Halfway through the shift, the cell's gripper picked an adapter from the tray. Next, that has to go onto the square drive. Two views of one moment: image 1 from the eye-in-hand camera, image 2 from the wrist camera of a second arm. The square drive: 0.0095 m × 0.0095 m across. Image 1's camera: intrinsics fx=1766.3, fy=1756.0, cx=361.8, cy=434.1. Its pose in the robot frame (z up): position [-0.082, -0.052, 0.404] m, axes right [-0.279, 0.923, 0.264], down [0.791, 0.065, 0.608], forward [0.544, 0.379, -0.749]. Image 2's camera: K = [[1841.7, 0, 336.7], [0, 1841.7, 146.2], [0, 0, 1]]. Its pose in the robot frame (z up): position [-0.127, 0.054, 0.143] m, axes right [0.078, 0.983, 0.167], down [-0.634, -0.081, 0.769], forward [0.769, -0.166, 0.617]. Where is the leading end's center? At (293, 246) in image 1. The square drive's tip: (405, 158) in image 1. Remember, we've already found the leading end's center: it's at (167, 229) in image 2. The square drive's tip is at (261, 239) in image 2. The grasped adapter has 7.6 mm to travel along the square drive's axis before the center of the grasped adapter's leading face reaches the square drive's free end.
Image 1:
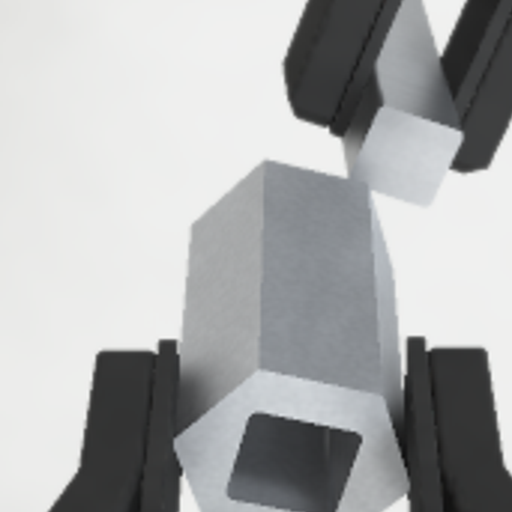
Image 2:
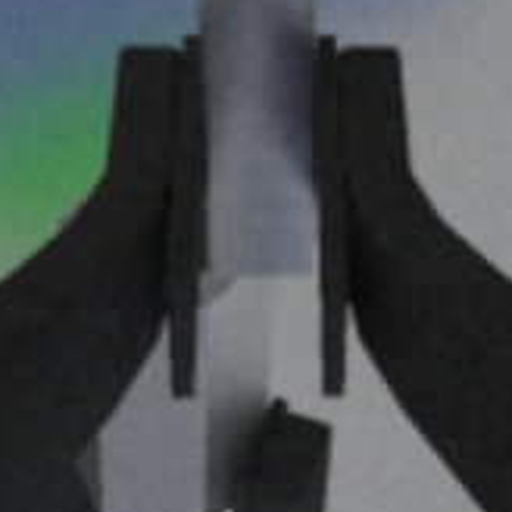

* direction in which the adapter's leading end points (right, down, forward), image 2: [0.06, -0.74, -0.67]

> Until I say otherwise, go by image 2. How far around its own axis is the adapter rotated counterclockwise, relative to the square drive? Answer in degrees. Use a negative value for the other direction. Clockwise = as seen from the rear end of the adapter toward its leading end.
6
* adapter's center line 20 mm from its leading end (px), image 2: (167, 366)
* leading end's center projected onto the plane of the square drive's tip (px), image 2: (163, 168)
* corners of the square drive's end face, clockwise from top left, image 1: (380, 104), (465, 133), (429, 209), (346, 182)

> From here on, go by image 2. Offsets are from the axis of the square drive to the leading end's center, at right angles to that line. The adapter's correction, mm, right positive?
8.7 mm

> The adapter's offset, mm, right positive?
-8.7 mm
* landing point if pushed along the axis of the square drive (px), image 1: (289, 210)
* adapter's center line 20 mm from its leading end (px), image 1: (293, 359)
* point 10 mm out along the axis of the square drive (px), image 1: (416, 204)
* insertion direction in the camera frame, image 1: [-0.09, -0.59, 0.81]

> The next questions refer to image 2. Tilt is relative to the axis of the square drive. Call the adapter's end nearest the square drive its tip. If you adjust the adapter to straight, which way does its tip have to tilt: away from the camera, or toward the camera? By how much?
Away from the camera, 3 degrees

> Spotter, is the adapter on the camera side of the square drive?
No

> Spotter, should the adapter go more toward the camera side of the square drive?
Yes
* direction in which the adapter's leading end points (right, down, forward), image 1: [-0.03, -0.61, 0.79]
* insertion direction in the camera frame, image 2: [0.02, -0.77, -0.64]

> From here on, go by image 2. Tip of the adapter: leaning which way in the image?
Right

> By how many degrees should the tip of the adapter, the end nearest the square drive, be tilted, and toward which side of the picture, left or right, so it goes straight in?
2° to the left
